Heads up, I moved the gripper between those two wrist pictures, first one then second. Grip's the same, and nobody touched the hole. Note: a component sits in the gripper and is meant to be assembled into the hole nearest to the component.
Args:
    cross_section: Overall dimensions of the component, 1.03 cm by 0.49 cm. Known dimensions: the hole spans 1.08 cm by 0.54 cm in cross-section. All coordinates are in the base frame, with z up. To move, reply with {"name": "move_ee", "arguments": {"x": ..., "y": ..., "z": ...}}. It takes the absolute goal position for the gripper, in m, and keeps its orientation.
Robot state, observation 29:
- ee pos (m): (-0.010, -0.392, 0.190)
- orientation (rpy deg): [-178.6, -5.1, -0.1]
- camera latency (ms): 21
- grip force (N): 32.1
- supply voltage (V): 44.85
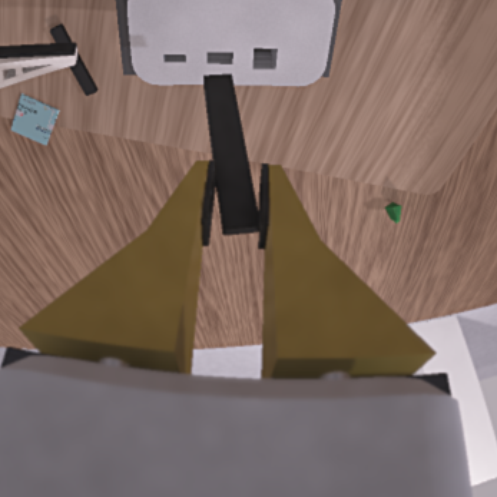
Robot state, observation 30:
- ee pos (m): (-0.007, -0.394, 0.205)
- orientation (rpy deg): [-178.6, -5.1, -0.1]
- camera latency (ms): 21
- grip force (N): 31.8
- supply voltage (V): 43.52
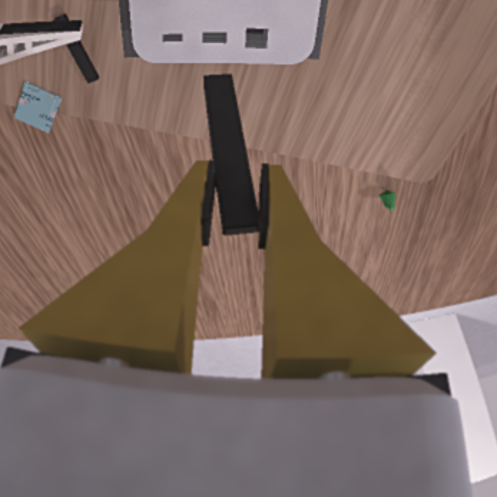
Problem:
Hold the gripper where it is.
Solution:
{"name": "move_ee", "arguments": {"x": -0.007, "y": -0.394, "z": 0.205}}
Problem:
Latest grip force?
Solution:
31.8 N
